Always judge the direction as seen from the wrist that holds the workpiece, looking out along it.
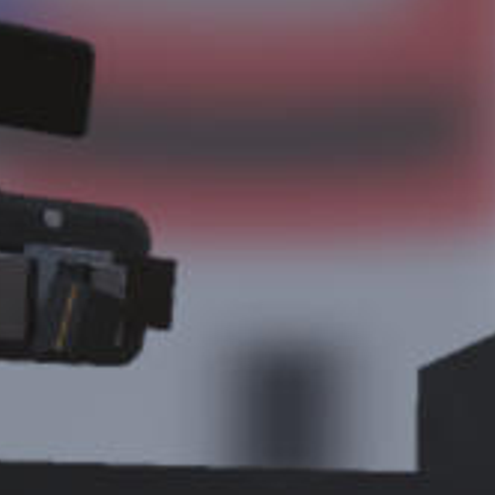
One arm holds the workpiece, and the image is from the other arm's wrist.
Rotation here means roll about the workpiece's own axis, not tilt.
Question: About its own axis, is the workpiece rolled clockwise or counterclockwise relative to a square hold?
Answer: Counterclockwise
